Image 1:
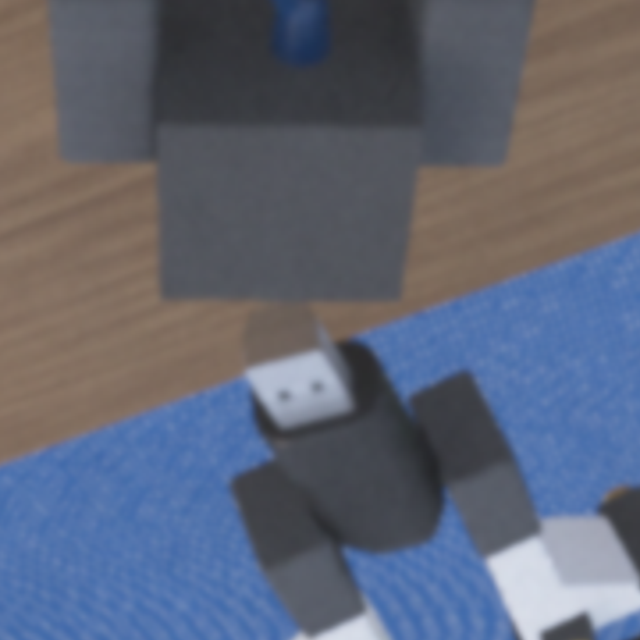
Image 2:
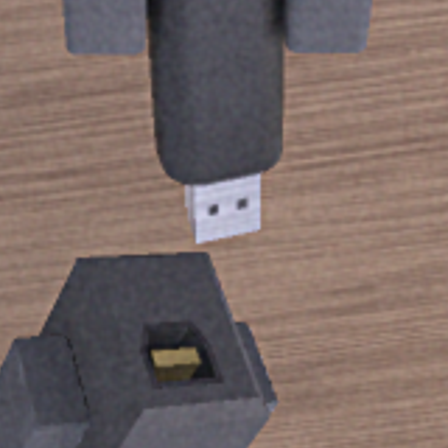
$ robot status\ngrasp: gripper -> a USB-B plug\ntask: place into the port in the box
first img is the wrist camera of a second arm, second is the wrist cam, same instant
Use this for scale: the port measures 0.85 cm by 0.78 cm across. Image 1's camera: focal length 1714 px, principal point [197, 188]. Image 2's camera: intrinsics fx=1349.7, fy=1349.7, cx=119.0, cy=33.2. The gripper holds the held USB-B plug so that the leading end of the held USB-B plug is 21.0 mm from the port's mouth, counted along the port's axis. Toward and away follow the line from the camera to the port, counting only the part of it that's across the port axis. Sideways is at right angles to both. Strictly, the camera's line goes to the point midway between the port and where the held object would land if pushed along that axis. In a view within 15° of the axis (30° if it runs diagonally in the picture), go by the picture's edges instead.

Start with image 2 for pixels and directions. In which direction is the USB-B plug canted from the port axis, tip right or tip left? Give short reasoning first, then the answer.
Tip at [220, 215]
30 mm back along its center line: [215, 34]
If it were straight, that would be at [318, 48]
The difference has a component of 94.8 px left
At about 9.21 px/mm, that's 94.8 / 9.21 = 10.3 mm
Its rear end leans asin(10.3 / 30) = 20° that way, so its tip points right
Final answer: Right
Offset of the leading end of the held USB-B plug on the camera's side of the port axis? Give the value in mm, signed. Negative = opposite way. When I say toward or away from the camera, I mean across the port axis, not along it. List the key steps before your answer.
Image 2: tip at [220, 215], port at [178, 353]
Image 1: tip at [278, 332], port at [289, 236]
Let g be the gap along the axis, d the offset away from image 2's camera, and s the offset to the right in image 2
s ≈ -4.4 mm
In image 2 it looks 16.8 mm out along the axis: 0.63 g + 0.78 d + 0.02 s = 16.8
In image 1 it looks 9.6 mm out along the axis: 0.68 g - 0.49 d + 0.54 s = 9.6
Solving: g = 21.0 mm, d = 4.7 mm
Final answer: -4.7
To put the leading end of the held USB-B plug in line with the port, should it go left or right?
Right
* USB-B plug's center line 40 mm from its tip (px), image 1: [386, 503]
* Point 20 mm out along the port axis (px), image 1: [281, 377]
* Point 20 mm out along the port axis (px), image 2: [233, 263]
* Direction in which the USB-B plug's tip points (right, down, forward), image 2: [0.07, 0.75, 0.66]
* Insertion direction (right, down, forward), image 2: [-0.31, 0.70, 0.65]
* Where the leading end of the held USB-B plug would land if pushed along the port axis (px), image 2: [164, 311]
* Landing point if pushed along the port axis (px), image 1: [287, 184]
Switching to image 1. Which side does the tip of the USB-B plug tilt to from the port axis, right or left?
Left
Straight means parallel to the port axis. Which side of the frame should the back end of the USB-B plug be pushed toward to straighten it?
Left
